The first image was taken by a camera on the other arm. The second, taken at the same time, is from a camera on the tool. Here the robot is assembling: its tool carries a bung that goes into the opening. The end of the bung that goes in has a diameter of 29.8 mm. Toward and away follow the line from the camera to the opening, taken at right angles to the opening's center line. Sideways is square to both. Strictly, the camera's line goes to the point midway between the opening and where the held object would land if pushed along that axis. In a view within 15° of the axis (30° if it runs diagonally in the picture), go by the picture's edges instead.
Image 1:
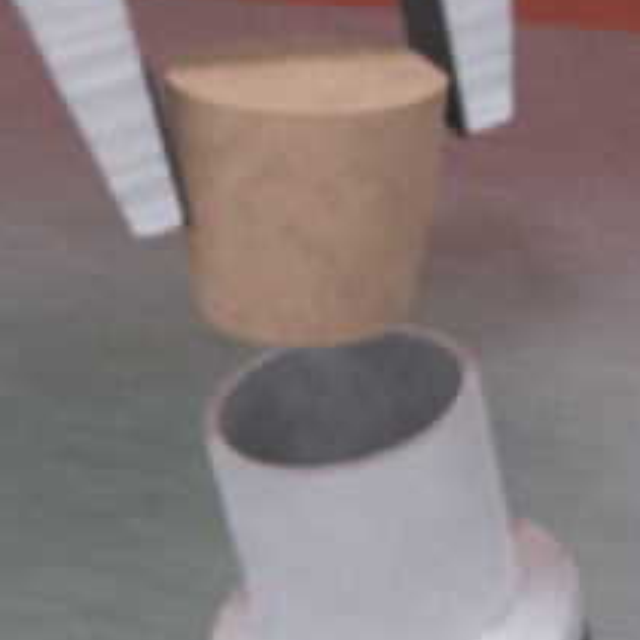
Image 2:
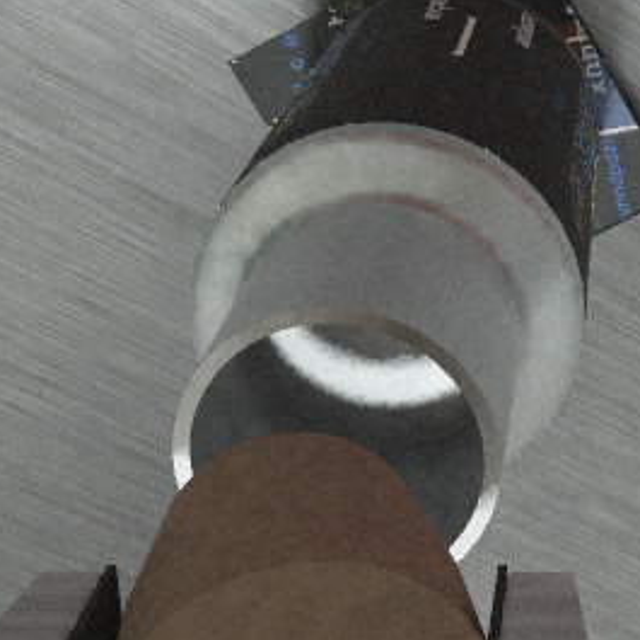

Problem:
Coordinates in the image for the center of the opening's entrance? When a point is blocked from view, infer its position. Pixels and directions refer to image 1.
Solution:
(339, 395)
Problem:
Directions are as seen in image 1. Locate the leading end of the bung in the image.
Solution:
(303, 303)
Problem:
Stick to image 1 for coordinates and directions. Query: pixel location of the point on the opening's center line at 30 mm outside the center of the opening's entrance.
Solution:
(285, 173)
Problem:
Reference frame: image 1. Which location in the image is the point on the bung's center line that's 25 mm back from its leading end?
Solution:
(306, 97)
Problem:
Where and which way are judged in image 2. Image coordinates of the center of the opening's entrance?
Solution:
(336, 459)
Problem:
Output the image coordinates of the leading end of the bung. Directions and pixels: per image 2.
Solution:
(291, 551)
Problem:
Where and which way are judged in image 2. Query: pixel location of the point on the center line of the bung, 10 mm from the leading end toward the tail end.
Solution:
(295, 611)
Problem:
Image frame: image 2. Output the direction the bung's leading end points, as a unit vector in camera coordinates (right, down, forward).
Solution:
[-0.22, -0.25, 0.94]
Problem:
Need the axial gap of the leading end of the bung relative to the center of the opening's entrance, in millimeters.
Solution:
14.2 mm
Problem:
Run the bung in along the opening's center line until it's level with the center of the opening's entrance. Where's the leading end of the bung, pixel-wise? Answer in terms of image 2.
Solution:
(319, 472)
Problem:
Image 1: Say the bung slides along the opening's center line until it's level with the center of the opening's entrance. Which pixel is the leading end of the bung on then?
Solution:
(328, 406)
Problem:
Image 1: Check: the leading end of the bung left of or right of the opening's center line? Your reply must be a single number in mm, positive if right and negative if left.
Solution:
-1.6
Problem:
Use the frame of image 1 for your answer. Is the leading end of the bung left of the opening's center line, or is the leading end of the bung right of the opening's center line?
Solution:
Left
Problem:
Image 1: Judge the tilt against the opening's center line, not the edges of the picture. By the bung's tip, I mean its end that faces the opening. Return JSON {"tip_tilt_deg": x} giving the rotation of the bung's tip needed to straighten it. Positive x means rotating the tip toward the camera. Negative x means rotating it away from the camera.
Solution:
{"tip_tilt_deg": -3.5}
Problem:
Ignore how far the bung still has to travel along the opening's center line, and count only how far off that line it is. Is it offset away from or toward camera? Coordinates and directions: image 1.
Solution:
Toward
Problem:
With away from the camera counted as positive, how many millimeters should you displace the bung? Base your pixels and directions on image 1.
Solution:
1.8 mm
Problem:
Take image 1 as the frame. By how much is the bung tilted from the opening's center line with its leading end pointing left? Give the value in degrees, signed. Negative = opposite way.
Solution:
13.7
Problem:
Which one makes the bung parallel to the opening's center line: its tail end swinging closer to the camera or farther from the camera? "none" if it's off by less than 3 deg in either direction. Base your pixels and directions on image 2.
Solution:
Farther
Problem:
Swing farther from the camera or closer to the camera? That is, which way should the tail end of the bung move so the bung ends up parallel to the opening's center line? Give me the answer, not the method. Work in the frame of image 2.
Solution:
Farther
